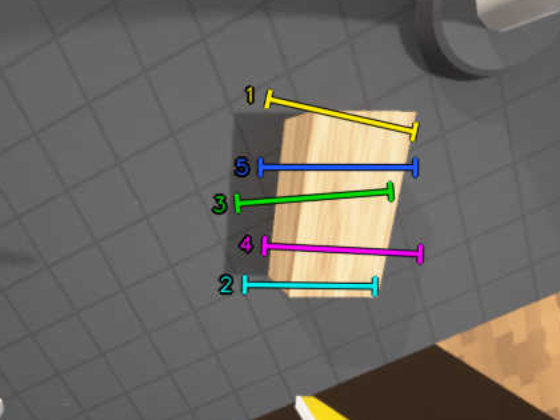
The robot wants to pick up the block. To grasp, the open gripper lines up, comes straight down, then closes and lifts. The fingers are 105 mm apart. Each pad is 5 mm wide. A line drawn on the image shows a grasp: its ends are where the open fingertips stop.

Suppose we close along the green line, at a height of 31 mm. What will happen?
It's held firmly, and lifts cleanly.
